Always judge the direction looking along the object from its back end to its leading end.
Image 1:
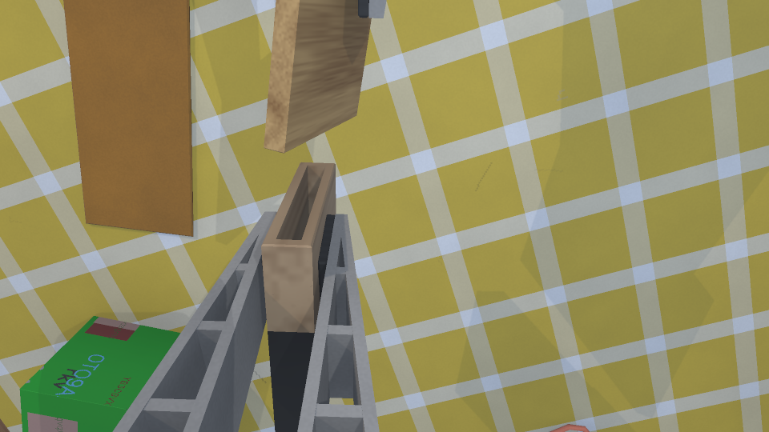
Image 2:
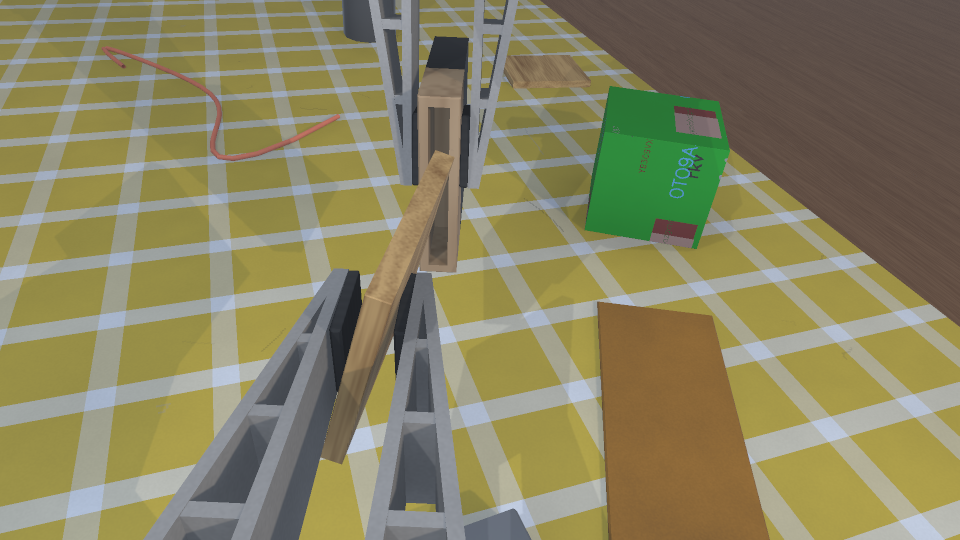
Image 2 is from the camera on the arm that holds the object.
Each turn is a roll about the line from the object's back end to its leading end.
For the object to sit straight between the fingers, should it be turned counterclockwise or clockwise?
counterclockwise

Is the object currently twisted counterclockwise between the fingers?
no
